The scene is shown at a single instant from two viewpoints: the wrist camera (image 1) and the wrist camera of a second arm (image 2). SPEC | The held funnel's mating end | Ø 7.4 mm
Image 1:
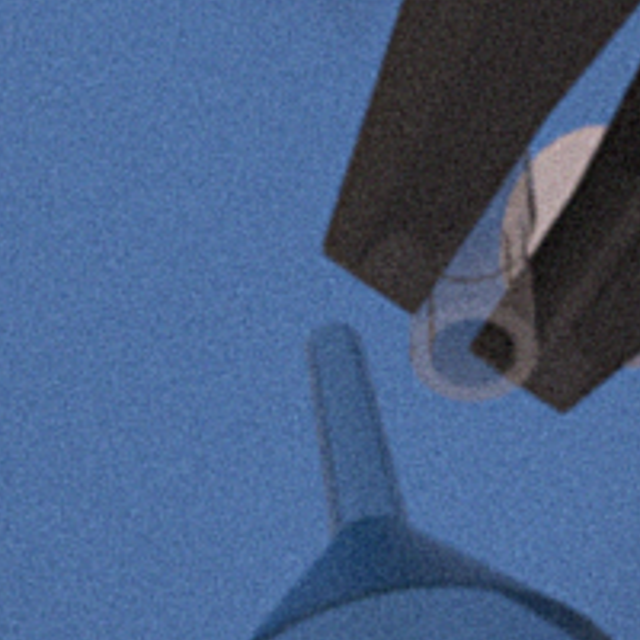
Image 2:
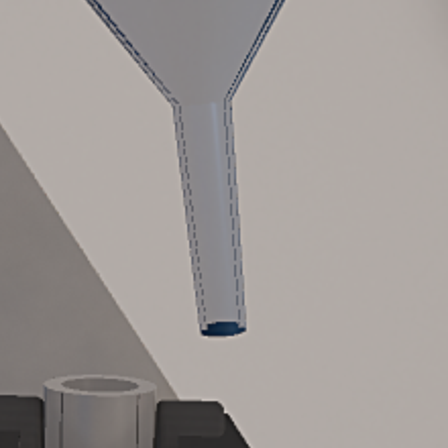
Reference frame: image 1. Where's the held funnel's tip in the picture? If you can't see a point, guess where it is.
[333, 344]
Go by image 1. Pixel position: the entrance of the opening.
[473, 353]
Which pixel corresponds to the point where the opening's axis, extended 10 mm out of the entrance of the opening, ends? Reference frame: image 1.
[476, 412]
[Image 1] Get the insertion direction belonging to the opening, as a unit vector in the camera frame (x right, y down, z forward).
[0.01, -0.62, 0.79]
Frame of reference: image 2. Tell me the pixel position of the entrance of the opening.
[100, 384]
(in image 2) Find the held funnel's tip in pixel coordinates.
[223, 331]
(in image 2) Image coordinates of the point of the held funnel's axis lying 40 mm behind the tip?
[193, 19]
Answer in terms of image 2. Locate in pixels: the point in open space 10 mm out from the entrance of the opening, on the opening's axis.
[102, 304]
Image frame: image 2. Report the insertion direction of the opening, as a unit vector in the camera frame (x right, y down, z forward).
[-0.02, 1.00, 0.00]
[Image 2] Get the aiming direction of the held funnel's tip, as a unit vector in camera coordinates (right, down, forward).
[0.10, 0.99, 0.09]
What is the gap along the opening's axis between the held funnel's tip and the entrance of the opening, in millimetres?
6 mm
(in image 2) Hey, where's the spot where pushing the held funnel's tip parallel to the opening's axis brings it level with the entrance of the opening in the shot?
[222, 381]
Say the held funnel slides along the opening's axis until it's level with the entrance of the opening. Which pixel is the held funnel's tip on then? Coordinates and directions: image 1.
[335, 307]
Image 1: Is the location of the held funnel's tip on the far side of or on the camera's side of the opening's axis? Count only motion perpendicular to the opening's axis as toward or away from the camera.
camera's side
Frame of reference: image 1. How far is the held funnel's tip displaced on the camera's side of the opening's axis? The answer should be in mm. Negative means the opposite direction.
6
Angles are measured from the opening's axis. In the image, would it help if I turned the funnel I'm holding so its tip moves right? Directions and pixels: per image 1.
Yes
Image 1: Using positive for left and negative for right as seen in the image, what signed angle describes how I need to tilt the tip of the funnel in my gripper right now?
-9°
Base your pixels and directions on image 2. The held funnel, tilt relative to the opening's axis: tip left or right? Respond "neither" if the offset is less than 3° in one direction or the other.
right
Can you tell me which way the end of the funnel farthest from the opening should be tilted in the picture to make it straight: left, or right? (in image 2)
Right
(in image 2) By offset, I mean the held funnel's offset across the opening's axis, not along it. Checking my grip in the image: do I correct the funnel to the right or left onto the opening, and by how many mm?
Left, 15 mm
